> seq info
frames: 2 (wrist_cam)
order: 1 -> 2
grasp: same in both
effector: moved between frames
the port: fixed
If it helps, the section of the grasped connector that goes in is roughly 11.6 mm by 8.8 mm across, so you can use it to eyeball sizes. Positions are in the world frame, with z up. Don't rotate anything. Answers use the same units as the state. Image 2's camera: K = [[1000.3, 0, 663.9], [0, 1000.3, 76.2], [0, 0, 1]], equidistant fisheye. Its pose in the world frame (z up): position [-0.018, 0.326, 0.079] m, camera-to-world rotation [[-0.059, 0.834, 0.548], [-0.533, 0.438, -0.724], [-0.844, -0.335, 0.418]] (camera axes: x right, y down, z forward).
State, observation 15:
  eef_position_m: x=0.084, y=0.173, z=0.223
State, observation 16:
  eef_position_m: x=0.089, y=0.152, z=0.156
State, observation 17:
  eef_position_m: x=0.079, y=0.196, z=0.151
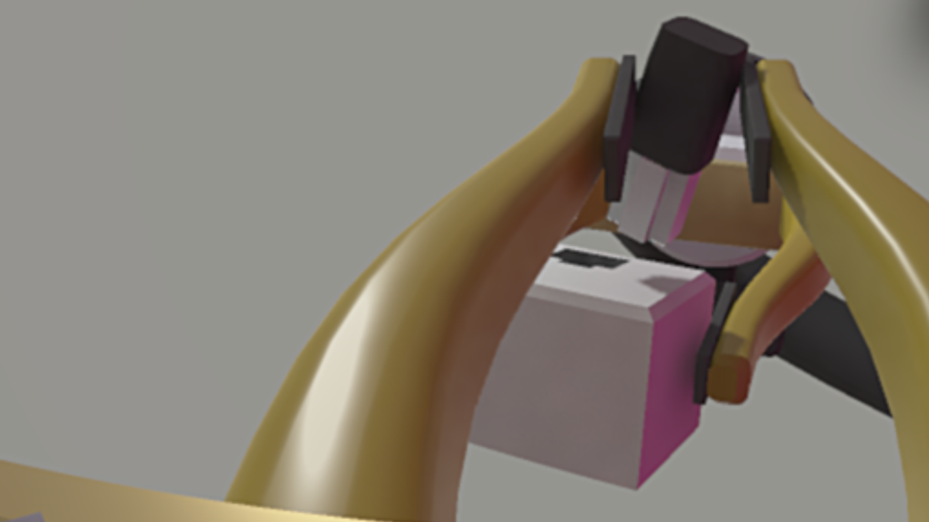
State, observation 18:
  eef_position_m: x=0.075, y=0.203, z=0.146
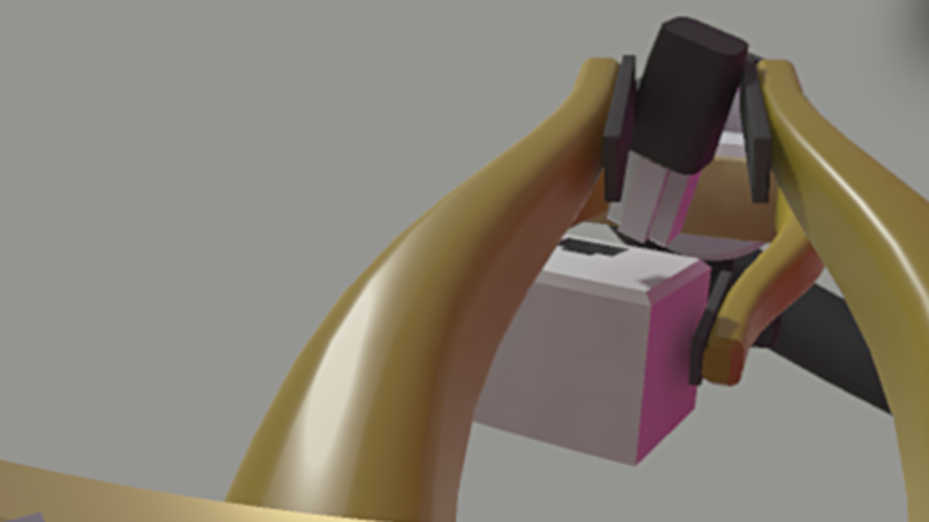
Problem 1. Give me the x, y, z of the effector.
x=0.075, y=0.203, z=0.146
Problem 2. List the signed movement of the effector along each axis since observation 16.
x=-0.014, y=0.051, z=-0.010
